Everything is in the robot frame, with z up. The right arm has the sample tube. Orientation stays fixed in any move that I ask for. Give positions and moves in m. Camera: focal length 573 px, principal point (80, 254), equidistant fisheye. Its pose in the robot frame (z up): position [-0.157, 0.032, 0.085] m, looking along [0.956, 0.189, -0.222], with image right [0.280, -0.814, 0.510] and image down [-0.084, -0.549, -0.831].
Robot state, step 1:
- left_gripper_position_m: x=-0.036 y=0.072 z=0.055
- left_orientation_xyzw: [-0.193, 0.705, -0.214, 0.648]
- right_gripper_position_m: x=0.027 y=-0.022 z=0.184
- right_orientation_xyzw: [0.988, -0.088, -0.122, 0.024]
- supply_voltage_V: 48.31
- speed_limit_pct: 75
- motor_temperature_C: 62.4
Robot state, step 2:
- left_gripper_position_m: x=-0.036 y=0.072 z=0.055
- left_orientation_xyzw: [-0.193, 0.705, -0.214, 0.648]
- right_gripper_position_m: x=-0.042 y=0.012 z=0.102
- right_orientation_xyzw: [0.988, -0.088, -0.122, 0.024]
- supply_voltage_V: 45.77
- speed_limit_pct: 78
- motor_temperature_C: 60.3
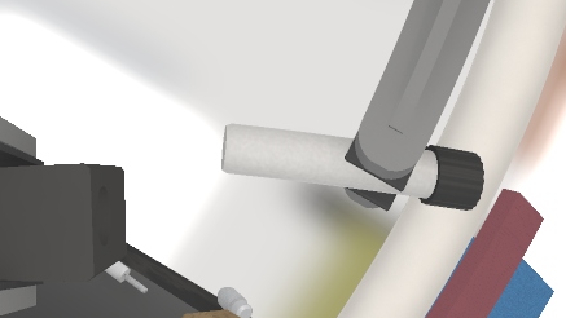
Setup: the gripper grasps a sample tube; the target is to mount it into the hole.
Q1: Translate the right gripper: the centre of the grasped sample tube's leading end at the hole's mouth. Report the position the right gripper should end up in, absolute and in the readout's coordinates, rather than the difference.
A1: x=-0.041 y=0.025 z=0.077
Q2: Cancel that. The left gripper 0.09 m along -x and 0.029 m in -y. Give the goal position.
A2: x=-0.126 y=0.043 z=0.055
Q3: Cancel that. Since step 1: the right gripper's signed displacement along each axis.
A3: x=-0.069 y=0.034 z=-0.082
